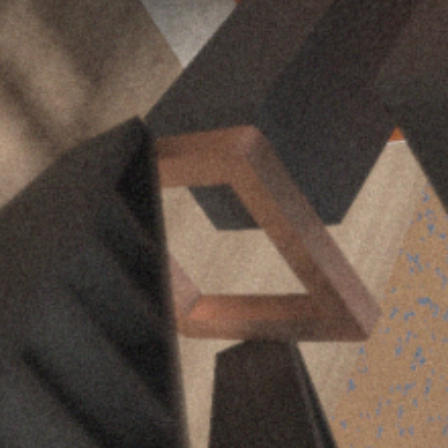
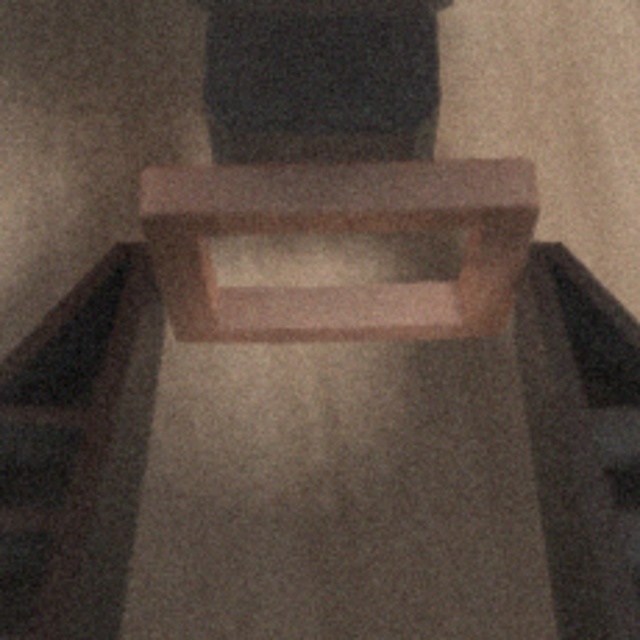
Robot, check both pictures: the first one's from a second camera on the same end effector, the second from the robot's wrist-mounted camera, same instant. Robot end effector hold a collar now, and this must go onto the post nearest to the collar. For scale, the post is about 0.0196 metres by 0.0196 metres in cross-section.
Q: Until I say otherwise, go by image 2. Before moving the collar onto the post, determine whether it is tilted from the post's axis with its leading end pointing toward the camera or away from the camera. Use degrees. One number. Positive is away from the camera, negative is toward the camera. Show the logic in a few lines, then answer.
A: If it were straight, the collar would be seen about 68° from end-on
It's seen about 67° from end-on
Its back end leans 68 - 67 = 1° toward the camera, so its leading end points away from the camera
Final answer: 1
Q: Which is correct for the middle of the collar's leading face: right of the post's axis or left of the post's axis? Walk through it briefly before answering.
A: Leading end at (338, 239), post at (322, 172)
Gap along the axis ≈ 7.3 mm
Pushed straight on, it lands at (338, 161)
Its miss has a component of 16.0 px right
Scale that way ≈ 11.57 px/mm
Offset = 16.0 / 11.57 = 1.4 mm
Final answer: right
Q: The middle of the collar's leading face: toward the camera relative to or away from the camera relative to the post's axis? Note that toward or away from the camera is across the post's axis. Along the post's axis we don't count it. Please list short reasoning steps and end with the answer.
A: Image 2: leading end at (338, 239), post at (322, 172)
Image 1: leading end at (223, 232), post at (231, 182)
Let g be the gap along the axis, d the offset away from image 2's camera, and s the offset to the right in image 2
s ≈ 1.4 mm
In image 2 it looks 5.6 mm out along the axis: 0.91 g + 0.42 d = 5.6
In image 1 it looks 2.5 mm across the axis (right is positive): -0.57 d + 0.82 s = 2.5
Solving: g = 7.2 mm, d = -2.4 mm
Final answer: toward
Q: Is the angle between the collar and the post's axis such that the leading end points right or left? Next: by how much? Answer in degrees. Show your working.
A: Leading end at (338, 239)
10 mm back along its center line: (341, 351)
If it were straight, that would be at (338, 351)
The difference has a component of 3.3 px right
At about 12.48 px/mm, that's 3.3 / 12.48 = 0.3 mm
Its back end leans asin(0.3 / 10) = 2° that way, so its leading end points left
Final answer: left, 2°
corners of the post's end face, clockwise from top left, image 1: (153, 139), (248, 127), (312, 225), (216, 230)
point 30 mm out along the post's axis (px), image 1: (94, 368)
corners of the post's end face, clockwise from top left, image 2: (227, 132), (416, 133), (408, 207), (238, 207)
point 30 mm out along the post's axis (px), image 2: (320, 508)
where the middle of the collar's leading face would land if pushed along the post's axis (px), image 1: (252, 189)
